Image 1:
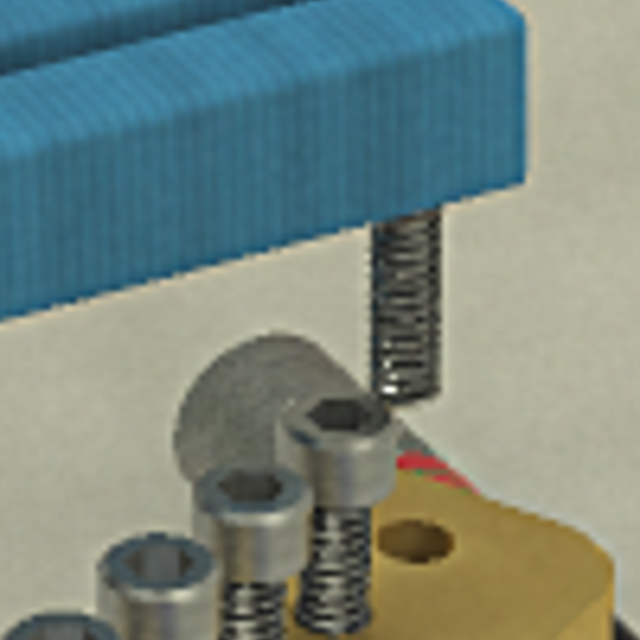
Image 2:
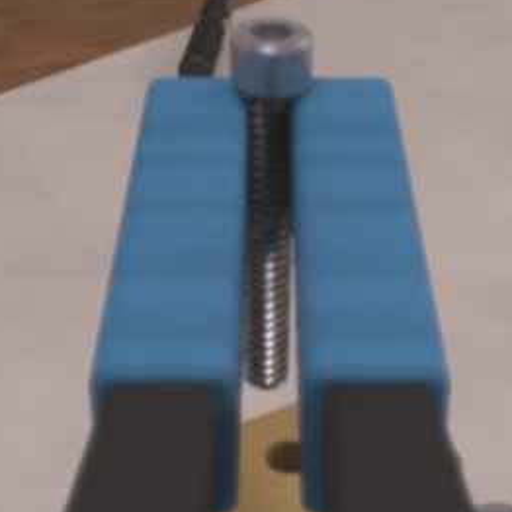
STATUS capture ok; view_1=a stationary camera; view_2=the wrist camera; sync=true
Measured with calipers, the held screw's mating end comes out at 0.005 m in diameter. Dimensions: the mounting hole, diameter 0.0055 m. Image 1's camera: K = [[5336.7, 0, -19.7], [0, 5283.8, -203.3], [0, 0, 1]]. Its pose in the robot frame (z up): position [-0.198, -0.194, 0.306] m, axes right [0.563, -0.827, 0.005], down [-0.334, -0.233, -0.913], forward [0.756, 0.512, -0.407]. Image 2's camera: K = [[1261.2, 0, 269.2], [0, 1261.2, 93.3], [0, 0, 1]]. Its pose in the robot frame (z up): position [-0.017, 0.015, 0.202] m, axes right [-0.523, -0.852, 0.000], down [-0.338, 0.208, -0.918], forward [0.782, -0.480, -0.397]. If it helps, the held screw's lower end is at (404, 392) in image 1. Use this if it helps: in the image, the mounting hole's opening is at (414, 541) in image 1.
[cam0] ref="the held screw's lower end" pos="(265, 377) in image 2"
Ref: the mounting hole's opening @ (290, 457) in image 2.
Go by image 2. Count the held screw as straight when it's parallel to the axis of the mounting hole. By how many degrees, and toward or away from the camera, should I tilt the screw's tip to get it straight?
2.4 degrees, toward the camera.
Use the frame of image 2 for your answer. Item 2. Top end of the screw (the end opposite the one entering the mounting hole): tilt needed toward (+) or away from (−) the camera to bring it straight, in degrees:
-2.4°
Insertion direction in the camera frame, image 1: [0.00, 0.91, 0.41]
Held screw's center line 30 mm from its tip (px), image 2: (270, 123)
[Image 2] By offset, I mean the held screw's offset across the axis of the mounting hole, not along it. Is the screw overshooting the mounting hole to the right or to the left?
left
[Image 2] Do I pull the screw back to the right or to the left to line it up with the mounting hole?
right
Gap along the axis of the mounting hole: 10.3 mm
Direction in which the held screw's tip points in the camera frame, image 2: [-0.02, 0.90, 0.44]
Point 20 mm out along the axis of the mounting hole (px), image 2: (291, 299)
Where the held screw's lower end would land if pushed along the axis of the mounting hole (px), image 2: (266, 456)
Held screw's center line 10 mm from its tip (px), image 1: (405, 266)
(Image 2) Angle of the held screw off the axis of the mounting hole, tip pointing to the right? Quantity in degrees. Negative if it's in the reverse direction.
-0.9
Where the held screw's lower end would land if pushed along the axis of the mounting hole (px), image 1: (398, 522)
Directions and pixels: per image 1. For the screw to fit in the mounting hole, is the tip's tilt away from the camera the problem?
Yes
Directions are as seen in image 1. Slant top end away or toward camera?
away
